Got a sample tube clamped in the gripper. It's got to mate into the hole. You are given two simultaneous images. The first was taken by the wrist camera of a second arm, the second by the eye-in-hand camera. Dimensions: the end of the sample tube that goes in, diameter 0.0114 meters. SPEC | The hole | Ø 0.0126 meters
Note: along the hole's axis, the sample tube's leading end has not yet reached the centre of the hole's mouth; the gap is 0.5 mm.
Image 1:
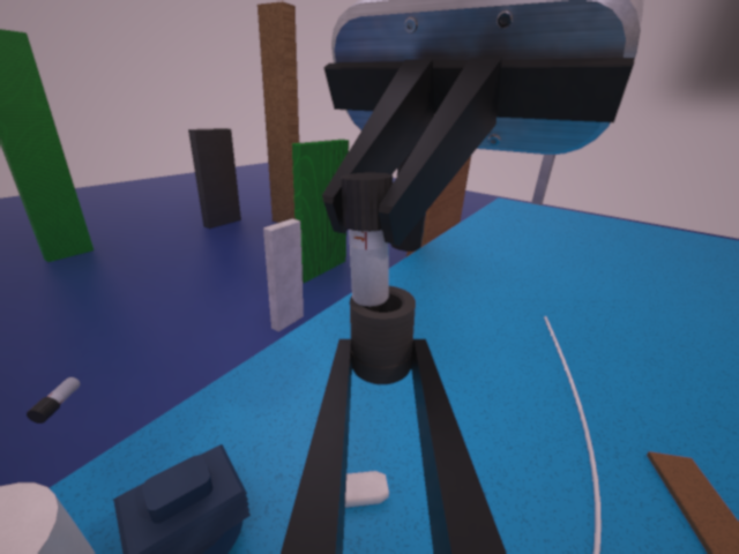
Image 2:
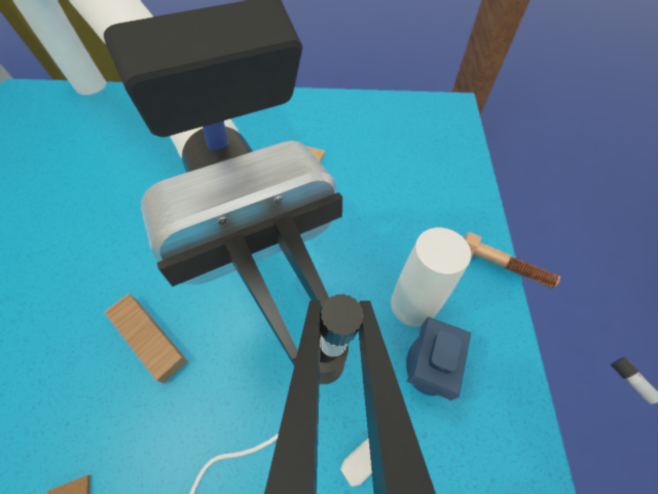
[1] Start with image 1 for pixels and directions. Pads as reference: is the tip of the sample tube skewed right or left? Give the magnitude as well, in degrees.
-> 4.1° right
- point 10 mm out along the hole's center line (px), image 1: [382, 272]

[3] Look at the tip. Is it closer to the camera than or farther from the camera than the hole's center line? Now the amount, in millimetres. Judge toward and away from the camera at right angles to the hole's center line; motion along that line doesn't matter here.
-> 0.5 mm farther

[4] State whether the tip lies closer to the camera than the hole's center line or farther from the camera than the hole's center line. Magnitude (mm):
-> 0.5 mm farther

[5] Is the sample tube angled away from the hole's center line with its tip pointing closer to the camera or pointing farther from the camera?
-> closer

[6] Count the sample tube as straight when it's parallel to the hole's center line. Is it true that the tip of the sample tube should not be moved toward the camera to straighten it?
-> Yes

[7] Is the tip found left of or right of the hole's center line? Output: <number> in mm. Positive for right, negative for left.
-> -3.8

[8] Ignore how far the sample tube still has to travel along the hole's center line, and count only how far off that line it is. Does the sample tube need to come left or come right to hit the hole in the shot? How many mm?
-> Right, 3.8 mm
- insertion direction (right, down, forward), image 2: [-0.02, 0.56, 0.83]
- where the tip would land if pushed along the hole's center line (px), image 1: [370, 299]
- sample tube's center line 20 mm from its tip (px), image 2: [337, 329]
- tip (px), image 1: [370, 298]
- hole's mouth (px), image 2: [324, 347]
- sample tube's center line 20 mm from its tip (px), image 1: [368, 237]
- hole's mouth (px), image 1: [382, 300]
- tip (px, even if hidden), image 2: [332, 343]
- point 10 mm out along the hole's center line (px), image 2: [324, 339]
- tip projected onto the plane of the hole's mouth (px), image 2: [332, 344]

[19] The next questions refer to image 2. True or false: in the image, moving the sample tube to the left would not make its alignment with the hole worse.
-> True

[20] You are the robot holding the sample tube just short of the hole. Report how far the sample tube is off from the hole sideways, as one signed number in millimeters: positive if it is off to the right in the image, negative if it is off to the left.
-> +3.5 mm
